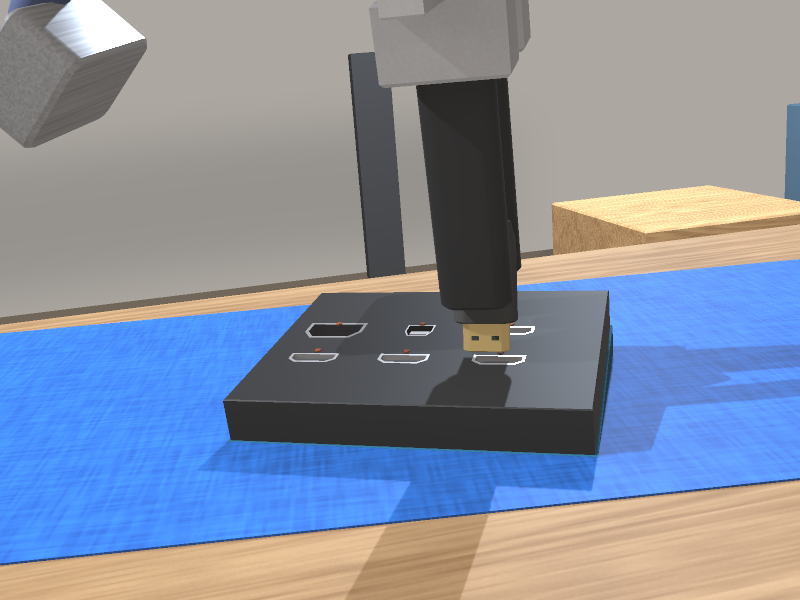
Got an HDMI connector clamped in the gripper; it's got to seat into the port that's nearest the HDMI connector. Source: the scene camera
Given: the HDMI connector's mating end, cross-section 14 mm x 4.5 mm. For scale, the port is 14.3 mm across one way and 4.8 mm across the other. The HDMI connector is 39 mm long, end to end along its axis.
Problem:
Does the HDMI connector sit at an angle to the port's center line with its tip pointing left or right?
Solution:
left
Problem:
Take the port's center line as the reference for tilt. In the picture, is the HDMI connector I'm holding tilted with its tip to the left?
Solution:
Yes
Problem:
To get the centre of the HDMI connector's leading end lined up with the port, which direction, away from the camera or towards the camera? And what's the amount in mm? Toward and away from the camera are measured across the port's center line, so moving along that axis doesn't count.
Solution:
towards, 3.1 mm
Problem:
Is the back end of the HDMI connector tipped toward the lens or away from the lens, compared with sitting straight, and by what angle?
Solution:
Away from the lens, 13°
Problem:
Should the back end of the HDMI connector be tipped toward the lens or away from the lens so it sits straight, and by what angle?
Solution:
Toward the lens, 13°
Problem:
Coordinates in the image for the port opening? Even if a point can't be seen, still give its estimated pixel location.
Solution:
[498, 359]
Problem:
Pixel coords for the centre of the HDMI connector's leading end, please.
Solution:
[486, 350]
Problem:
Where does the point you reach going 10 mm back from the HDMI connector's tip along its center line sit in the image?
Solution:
[485, 318]
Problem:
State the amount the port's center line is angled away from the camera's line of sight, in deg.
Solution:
65 degrees
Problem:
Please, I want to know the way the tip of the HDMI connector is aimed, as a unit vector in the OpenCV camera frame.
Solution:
[0.04, 0.99, 0.14]
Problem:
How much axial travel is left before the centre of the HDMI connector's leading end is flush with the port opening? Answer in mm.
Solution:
1.9 mm
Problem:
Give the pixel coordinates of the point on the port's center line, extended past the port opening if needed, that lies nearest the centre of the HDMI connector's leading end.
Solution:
[497, 354]
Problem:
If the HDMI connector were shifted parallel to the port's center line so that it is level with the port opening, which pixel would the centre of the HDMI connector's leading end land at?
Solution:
[487, 356]
